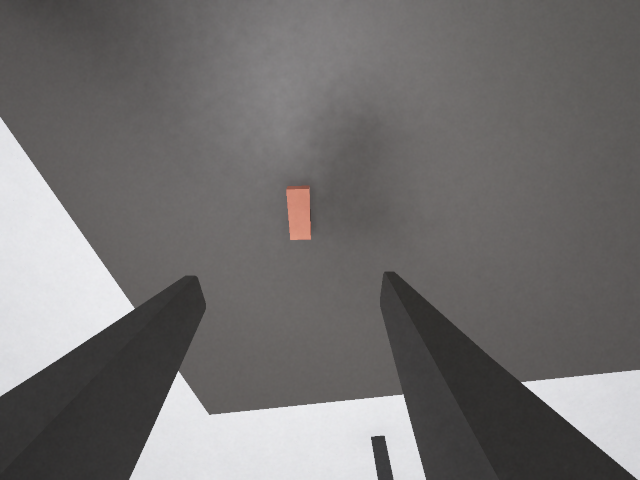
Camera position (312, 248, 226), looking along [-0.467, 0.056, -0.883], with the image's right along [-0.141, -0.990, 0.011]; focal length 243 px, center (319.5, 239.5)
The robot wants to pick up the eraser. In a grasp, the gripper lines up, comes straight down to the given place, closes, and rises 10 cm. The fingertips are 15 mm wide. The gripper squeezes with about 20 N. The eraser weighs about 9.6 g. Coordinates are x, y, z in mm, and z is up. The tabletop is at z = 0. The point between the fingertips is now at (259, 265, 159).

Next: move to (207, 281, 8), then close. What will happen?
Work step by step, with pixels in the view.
Open fingertips: (269, 234) and (331, 233)
Their height above the table: 8 mm
Way in: clear.
The fingers overlap it by 4 mm from their tips.
Width at the pads: 20 mm
Once gripped, the pads press on it head-on.
Weight: about 9.6 g
Center of mass: (299, 213), 21 mm horizontally from the middle of where it's gripped
The pads can hold that.
Answer: It's held firmly, and lifts cleanly.

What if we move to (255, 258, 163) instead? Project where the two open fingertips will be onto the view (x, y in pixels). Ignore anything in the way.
(220, 304) and (404, 301)

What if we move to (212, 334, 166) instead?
(80, 403) and (226, 400)

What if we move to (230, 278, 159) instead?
(197, 348) and (351, 345)

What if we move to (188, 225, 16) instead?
(326, 247) and (389, 246)
